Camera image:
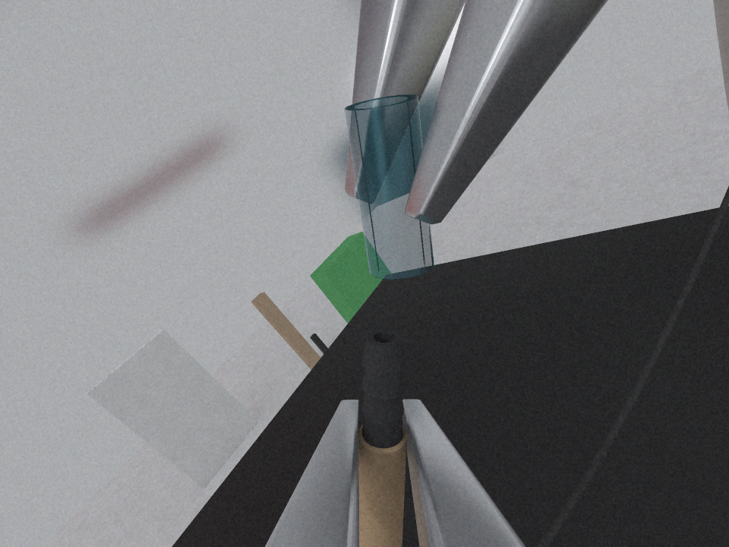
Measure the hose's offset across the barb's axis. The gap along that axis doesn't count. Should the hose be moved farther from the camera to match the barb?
No
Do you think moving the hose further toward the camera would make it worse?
No
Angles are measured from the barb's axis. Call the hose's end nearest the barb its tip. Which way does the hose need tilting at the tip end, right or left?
Left
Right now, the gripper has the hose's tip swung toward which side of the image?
Right
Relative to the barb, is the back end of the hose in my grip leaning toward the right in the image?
No
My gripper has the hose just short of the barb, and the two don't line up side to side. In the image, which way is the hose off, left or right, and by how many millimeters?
Right, 4 mm
